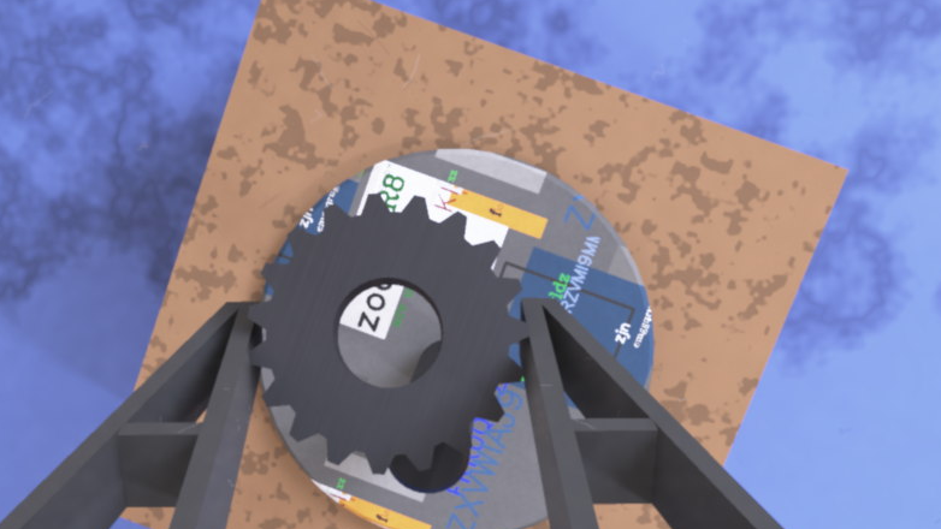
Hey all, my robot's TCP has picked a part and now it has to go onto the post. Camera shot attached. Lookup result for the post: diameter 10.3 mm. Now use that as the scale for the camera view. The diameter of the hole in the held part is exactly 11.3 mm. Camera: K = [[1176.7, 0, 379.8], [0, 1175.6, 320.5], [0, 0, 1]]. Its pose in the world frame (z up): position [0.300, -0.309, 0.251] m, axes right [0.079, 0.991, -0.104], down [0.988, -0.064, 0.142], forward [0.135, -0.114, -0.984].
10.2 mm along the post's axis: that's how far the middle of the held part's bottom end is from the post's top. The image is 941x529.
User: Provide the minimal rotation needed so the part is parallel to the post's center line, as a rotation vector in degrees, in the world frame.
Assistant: [5, 11, 0]

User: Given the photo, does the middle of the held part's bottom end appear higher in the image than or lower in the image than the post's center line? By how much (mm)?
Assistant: 16 mm higher

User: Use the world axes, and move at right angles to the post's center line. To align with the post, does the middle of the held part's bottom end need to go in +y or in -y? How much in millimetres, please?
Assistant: 2 mm +y

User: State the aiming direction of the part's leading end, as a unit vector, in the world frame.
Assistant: [0.19, -0.09, -0.98]

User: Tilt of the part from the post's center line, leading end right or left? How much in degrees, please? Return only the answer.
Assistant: 4.2° left

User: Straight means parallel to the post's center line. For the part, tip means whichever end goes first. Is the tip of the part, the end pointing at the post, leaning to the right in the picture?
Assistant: No

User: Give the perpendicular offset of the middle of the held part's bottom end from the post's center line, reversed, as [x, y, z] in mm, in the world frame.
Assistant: [16.0, 2.3, 0.0]

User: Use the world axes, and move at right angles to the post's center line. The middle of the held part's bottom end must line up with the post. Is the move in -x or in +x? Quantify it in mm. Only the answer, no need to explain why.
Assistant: 16 mm +x

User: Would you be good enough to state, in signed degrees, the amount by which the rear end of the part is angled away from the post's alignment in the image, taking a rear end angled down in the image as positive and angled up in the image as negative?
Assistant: -11.6°

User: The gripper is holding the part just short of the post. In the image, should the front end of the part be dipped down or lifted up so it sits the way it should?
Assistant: up

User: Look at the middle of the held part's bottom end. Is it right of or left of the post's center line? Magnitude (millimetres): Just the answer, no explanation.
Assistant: 4 mm left

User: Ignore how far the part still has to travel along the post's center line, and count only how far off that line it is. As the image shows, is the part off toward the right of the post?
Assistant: No

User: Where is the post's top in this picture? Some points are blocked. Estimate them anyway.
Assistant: (426, 453)

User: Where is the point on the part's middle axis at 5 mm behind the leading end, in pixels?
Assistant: (388, 334)

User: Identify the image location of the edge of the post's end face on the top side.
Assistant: (427, 418)

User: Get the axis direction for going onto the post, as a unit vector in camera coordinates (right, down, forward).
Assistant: [0.10, -0.14, 0.98]

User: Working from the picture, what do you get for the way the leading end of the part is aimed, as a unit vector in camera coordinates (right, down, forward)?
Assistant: [0.03, 0.06, 1.00]

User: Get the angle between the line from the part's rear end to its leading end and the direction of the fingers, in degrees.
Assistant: 29.3

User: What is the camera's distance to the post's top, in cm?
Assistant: 14.2 cm

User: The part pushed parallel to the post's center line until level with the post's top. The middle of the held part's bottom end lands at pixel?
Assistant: (397, 322)

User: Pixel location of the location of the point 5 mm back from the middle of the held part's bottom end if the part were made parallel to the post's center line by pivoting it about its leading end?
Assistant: (384, 343)

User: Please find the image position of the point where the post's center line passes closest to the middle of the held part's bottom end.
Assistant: (420, 477)

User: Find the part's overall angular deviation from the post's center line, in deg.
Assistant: 12.3
